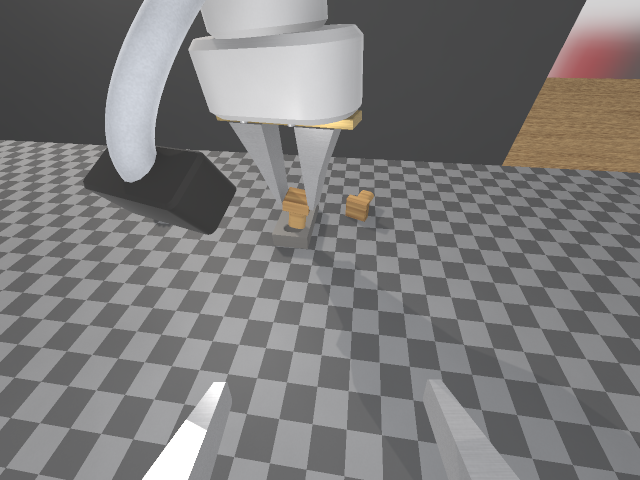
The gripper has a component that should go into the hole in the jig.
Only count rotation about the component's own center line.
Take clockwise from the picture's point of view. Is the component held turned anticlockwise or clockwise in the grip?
anticlockwise
